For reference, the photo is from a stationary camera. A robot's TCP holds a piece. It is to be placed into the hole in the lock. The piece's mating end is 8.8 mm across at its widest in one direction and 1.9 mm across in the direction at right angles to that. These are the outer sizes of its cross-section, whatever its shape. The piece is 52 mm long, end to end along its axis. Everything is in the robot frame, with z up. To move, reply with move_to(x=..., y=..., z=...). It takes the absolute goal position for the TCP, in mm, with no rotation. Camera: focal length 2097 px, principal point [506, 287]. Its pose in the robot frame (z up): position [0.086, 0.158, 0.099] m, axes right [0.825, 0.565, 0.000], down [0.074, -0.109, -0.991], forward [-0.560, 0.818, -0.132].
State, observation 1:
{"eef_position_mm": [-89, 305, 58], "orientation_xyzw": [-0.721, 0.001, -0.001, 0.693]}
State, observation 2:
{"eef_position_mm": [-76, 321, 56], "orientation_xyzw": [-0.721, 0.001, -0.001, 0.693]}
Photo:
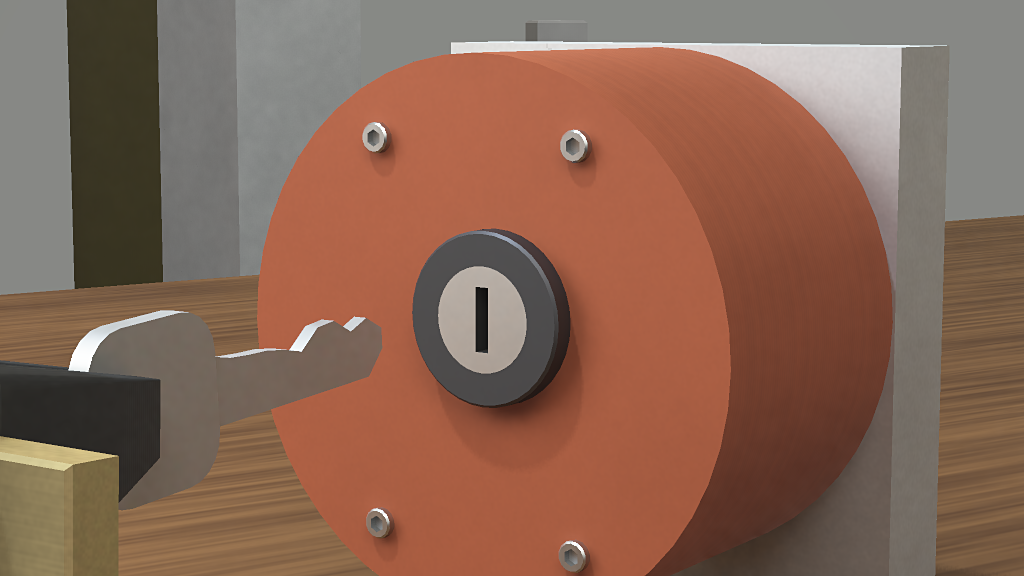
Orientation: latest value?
[-0.721, 0.001, -0.001, 0.693]
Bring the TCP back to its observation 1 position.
move_to(x=-89, y=305, z=58)
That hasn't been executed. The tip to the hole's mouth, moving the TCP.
move_to(x=-77, y=346, z=55)
